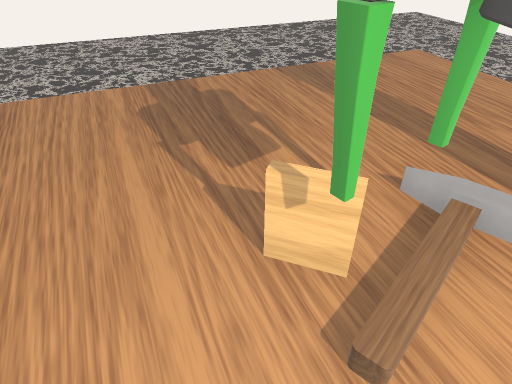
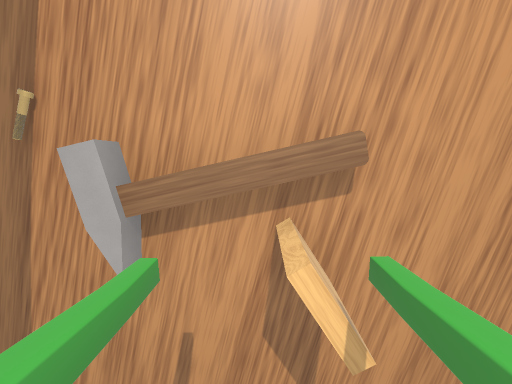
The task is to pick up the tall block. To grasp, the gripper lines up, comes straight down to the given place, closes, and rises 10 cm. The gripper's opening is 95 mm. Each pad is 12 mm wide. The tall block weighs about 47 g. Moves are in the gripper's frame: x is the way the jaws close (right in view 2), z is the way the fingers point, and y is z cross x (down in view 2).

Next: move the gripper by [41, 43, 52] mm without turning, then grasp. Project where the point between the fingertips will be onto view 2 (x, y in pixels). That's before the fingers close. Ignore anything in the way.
[321, 289]

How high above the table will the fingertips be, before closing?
42 mm

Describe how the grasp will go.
It's held firmly, and lifts cleanly.

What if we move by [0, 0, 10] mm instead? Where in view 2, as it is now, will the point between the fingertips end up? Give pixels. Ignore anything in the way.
[262, 259]

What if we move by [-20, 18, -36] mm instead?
[199, 382]
